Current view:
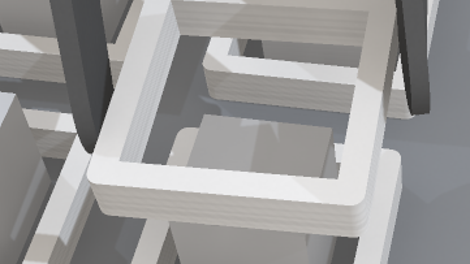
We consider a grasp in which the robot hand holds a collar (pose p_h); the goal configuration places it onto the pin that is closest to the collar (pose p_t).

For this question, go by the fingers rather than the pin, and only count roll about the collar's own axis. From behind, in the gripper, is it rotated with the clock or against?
with

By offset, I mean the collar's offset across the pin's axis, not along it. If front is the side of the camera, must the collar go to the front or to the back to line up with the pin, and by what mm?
To the front, 6.3 mm.

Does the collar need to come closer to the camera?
Yes.

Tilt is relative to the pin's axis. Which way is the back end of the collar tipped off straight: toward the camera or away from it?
The back end is tipped toward the camera.

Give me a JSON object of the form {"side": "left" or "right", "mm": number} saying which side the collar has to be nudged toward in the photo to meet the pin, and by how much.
{"side": "left", "mm": 2.4}

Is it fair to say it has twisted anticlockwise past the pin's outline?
Yes

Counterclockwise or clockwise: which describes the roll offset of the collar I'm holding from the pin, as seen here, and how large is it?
Counterclockwise, 2°.

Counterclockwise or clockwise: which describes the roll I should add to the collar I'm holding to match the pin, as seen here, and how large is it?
Clockwise, 2°.
